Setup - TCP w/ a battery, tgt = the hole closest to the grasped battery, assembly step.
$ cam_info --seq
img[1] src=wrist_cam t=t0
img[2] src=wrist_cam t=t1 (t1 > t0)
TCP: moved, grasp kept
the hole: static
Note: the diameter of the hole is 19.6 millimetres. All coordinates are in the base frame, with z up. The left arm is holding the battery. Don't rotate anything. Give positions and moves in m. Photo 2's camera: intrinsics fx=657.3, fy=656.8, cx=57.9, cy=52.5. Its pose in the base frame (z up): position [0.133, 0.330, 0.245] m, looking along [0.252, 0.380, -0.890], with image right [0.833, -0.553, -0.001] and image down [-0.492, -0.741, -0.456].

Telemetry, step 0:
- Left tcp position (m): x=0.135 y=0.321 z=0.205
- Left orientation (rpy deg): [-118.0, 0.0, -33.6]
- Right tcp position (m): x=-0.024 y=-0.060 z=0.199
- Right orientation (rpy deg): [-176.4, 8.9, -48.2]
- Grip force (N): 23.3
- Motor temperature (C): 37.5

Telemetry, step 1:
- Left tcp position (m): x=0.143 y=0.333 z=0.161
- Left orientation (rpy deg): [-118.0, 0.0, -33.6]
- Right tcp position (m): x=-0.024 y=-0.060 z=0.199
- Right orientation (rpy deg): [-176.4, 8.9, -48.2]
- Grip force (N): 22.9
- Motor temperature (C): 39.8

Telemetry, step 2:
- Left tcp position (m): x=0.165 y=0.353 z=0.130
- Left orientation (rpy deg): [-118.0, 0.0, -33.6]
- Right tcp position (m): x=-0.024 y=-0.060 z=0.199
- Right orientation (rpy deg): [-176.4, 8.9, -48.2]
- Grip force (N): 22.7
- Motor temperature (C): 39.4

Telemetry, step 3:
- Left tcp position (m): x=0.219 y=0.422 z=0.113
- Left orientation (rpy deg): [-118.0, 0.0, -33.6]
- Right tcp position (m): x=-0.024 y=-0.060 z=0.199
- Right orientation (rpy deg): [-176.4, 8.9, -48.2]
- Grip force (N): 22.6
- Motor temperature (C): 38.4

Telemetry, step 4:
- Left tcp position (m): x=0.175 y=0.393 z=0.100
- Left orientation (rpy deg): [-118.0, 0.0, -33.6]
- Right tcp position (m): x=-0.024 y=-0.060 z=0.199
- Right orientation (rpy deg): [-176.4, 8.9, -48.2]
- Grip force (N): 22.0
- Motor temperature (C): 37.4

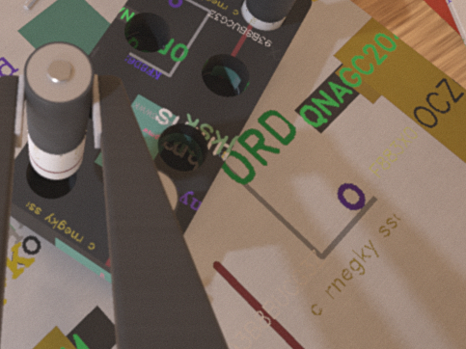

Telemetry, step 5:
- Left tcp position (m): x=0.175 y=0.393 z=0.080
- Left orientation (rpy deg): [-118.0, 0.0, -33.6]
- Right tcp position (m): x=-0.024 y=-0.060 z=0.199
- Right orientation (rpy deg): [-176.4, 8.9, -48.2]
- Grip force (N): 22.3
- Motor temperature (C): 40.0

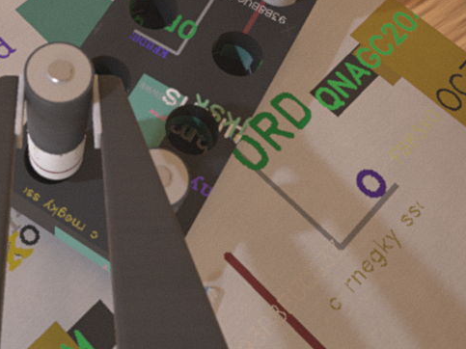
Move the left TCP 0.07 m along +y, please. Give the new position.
x=0.175 y=0.463 z=0.080

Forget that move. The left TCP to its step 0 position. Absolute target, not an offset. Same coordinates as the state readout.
x=0.135 y=0.321 z=0.205
